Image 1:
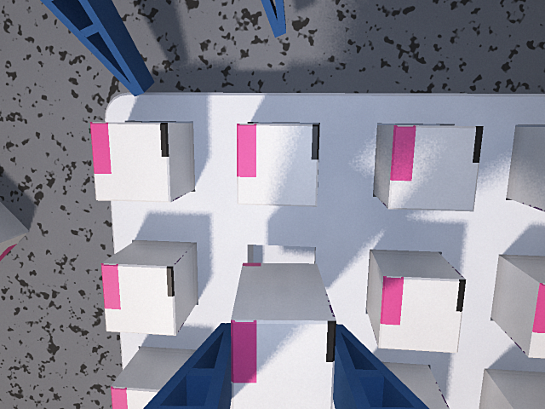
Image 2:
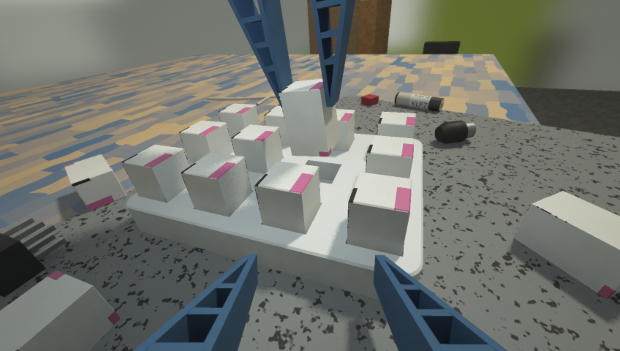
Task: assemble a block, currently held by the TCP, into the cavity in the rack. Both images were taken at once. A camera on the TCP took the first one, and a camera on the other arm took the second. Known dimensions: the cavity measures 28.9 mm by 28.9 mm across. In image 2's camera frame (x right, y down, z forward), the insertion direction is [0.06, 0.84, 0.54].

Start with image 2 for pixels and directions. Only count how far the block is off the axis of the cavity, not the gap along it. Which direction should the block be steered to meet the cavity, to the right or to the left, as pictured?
It should be steered to the right.

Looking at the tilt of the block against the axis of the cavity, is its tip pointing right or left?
right

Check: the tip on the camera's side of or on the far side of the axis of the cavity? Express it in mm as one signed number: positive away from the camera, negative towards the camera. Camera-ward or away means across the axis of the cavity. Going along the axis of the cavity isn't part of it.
-0.2

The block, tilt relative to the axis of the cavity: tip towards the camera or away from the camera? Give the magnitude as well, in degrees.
towards, 1°
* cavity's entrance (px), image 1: (280, 278)
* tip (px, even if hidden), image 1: (279, 297)
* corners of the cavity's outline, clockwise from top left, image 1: (247, 244), (315, 247), (313, 311), (247, 307)
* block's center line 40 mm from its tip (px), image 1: (282, 358)
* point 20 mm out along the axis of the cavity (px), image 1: (277, 298)
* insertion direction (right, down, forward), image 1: [0.09, -0.19, 0.98]
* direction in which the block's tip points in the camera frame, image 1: [0.00, -0.18, 0.98]
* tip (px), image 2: (316, 147)
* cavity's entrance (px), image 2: (318, 171)
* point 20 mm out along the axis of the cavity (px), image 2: (317, 147)
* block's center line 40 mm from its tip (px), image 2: (307, 92)
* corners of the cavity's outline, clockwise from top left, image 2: (308, 160), (341, 164), (331, 184), (294, 178)
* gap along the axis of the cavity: 20.1 mm
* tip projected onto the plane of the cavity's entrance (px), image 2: (317, 171)
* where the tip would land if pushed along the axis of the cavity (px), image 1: (282, 277)
